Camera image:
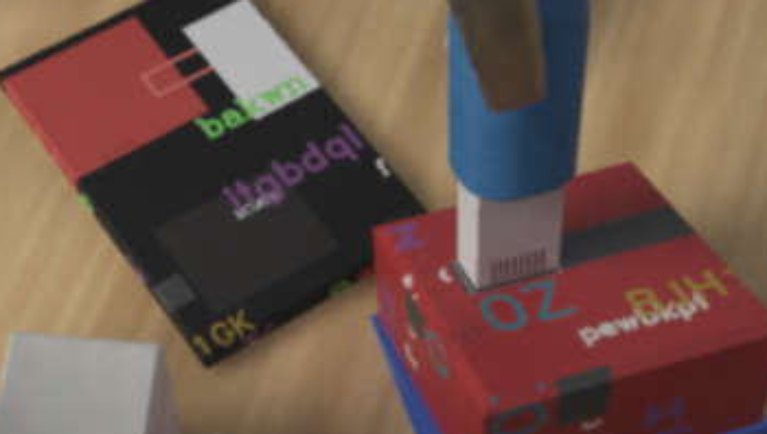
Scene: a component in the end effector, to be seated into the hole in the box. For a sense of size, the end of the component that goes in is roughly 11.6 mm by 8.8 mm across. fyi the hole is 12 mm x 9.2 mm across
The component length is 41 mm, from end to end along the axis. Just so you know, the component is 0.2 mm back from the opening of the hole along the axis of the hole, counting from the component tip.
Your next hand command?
It's lined up and straight, so guide it straight in.
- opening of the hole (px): (506, 266)
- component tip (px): (507, 265)
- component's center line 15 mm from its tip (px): (511, 167)
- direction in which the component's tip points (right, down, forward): [0.08, 0.65, 0.76]
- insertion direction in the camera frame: [0.08, 0.65, 0.75]
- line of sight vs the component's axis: 52 degrees
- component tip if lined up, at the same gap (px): (506, 265)
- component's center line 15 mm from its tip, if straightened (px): (511, 167)
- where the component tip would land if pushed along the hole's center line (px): (507, 266)
